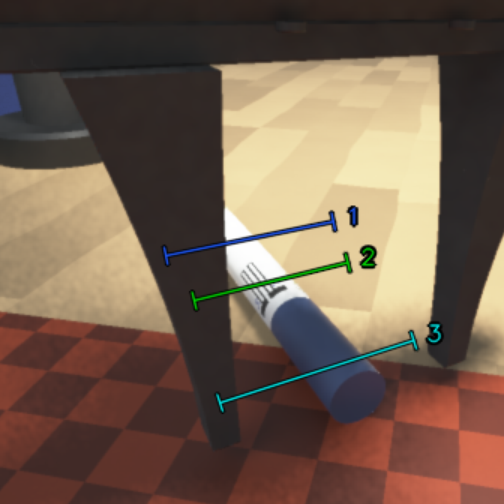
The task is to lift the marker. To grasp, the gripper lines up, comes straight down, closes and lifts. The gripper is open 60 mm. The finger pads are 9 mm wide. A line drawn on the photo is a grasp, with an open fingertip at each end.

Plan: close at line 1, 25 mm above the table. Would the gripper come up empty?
Yes.
